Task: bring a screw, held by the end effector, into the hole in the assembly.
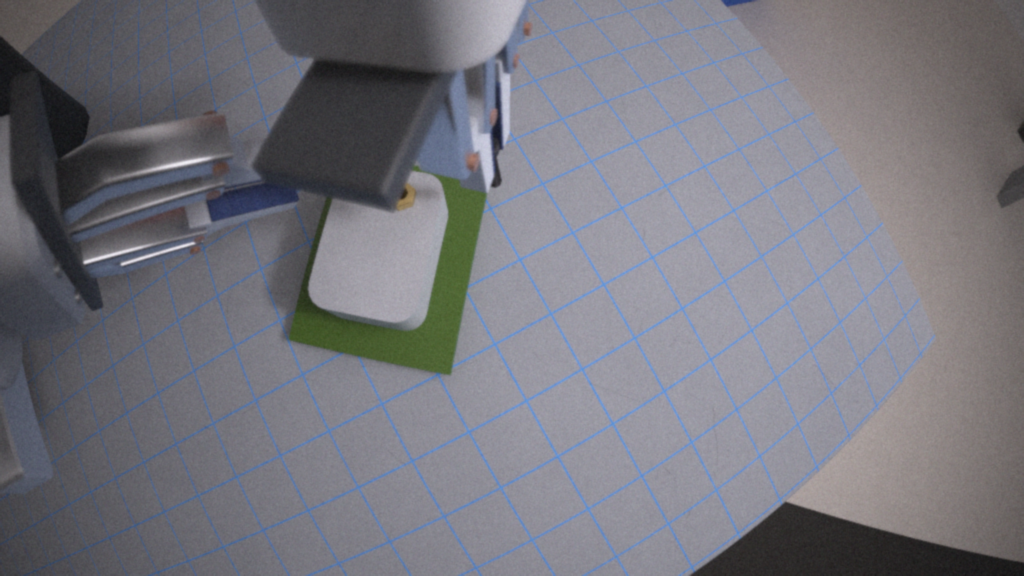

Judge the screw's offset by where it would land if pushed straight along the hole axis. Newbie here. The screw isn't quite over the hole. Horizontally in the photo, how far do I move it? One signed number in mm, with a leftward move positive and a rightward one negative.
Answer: +41.5 mm
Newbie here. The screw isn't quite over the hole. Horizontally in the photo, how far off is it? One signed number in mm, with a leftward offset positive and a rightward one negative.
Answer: -41.5 mm
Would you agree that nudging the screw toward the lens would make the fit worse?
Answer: Yes
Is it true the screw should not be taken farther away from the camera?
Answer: No
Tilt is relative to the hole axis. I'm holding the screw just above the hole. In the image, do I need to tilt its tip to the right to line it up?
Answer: No
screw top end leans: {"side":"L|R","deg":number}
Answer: {"side":"L","deg":7}
